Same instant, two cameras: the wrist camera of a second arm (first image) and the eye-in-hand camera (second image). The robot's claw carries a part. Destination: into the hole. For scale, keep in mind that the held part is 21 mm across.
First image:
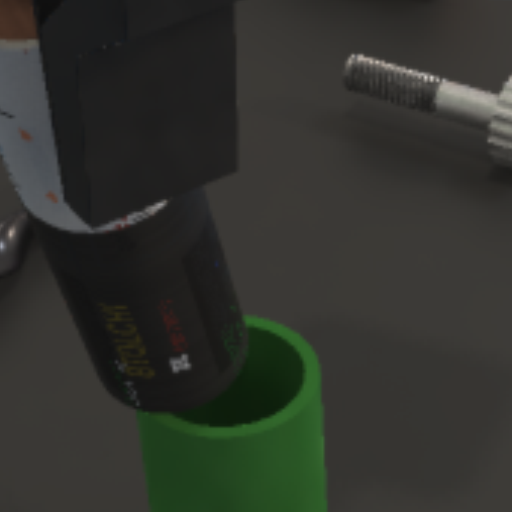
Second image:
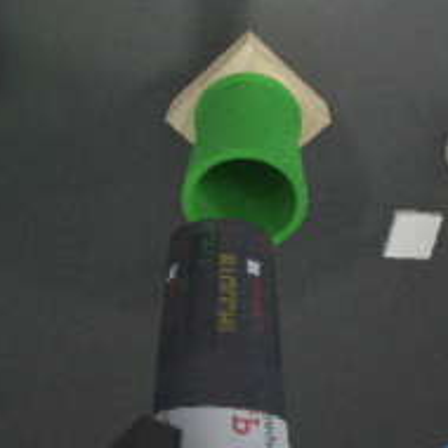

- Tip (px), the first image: (171, 349)
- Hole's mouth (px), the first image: (226, 374)
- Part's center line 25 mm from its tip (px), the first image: (129, 236)
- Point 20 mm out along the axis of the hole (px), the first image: (215, 258)
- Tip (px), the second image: (222, 247)
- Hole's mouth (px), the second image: (244, 202)
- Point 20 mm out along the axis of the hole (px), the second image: (242, 258)
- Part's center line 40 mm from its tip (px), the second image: (219, 429)
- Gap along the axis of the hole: 8 mm
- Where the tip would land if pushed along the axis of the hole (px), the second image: (224, 226)
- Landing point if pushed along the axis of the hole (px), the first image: (177, 394)
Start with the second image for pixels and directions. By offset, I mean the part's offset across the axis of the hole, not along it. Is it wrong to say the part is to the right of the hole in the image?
Yes
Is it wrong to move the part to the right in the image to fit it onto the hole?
No
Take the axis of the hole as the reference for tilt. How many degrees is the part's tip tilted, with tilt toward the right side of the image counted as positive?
-2.4°
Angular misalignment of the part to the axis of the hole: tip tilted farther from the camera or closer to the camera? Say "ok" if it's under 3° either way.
Closer
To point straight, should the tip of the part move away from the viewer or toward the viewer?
away
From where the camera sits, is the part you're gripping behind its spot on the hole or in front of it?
Behind
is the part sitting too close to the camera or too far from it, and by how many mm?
too far from the camera, 7 mm
